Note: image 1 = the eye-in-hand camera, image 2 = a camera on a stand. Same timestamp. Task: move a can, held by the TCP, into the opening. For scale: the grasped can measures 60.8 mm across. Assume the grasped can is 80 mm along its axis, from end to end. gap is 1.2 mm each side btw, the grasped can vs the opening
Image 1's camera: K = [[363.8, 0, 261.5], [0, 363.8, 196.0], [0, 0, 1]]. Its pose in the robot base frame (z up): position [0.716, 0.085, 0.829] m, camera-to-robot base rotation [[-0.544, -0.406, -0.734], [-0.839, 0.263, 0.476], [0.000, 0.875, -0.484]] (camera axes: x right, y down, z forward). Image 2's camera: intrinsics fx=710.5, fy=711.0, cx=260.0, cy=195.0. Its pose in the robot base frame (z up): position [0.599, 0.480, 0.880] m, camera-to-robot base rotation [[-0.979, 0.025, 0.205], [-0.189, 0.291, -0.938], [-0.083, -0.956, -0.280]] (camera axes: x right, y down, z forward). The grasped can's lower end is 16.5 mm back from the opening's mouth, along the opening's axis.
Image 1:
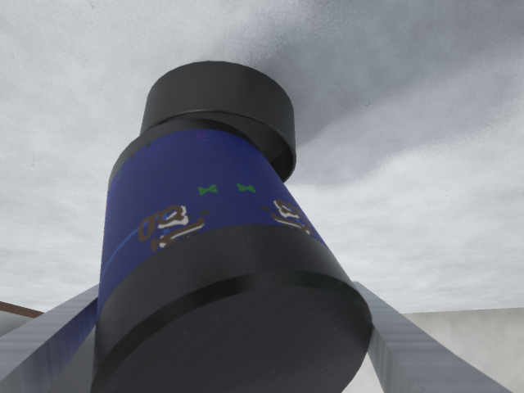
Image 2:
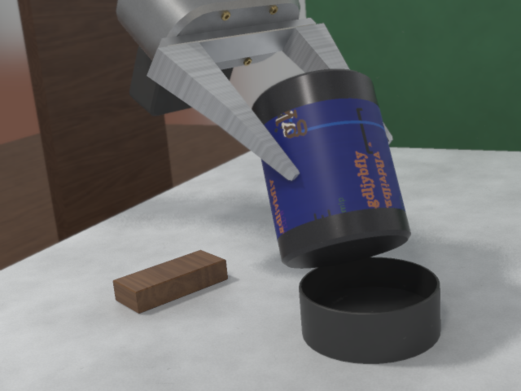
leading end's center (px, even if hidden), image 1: [193, 191]
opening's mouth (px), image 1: [218, 164]
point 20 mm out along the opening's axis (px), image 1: [215, 206]
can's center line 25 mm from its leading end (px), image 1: [204, 230]
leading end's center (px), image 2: [346, 252]
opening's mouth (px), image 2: [368, 282]
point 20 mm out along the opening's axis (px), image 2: [366, 242]
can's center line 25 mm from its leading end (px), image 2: [335, 201]
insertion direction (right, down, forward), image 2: [0.08, 0.96, 0.28]
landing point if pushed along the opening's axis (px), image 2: [348, 285]
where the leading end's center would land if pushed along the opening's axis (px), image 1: [196, 156]
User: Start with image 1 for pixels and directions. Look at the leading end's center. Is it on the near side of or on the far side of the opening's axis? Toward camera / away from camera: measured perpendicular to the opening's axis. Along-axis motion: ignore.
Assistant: near side
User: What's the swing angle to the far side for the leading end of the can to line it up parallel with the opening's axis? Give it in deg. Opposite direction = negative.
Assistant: -30
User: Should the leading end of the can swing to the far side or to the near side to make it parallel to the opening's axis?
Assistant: near side
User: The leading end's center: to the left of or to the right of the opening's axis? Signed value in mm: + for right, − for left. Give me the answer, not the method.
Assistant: -9.0
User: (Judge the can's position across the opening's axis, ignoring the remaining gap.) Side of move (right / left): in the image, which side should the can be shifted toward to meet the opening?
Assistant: Right
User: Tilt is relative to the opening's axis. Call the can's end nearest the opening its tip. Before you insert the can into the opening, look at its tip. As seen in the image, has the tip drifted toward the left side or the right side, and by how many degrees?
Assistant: The left side, 12 degrees
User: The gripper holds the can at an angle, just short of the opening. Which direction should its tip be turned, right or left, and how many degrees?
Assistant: Right, 12 degrees
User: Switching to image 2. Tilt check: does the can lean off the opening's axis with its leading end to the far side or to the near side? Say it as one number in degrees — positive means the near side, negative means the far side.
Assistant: 31
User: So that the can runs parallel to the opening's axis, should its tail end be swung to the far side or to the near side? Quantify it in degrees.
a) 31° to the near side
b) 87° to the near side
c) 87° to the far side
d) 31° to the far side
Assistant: a
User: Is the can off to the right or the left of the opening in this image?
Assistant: The left
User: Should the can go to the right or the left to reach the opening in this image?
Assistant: The right
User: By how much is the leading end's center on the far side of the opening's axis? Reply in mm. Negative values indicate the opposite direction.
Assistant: -3.2
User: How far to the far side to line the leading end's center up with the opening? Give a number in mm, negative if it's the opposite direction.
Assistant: 3.2
